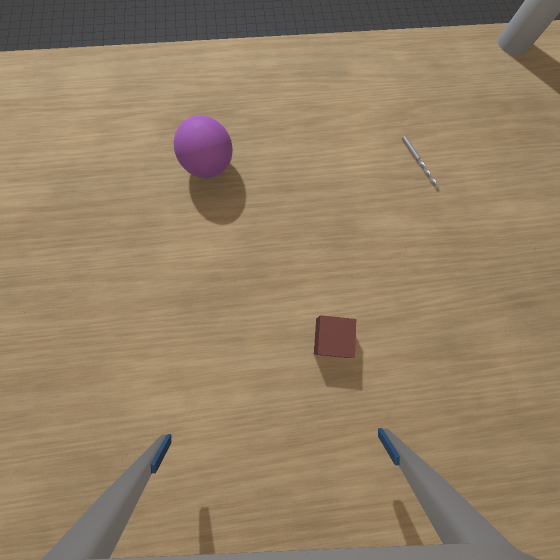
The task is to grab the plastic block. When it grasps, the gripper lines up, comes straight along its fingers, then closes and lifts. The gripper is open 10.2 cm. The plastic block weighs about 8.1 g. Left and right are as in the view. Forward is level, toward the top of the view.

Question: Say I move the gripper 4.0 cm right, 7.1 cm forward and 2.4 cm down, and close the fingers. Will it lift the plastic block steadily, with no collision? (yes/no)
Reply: no

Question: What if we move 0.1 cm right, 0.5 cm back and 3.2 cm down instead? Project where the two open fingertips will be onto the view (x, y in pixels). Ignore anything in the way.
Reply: (189, 433) and (361, 428)
